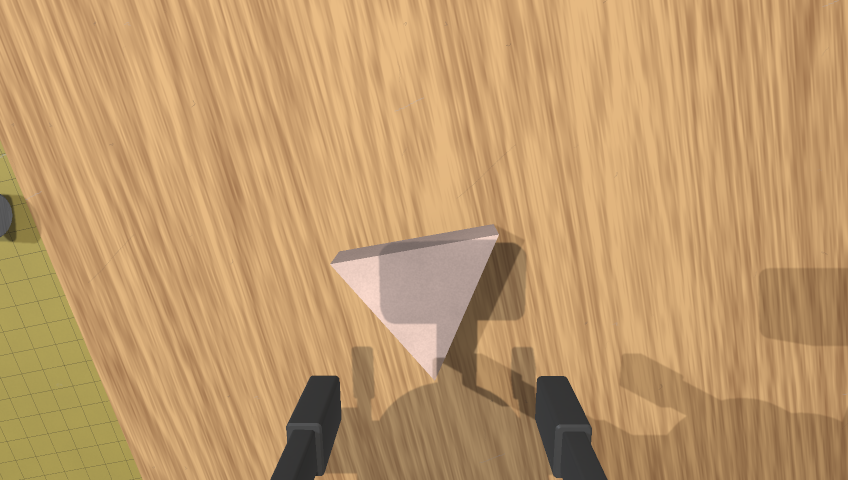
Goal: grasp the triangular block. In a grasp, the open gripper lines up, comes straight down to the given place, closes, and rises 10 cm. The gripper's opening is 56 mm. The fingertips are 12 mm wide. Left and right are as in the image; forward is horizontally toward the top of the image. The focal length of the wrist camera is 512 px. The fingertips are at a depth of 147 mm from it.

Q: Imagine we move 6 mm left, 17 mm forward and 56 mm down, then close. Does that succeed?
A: No.
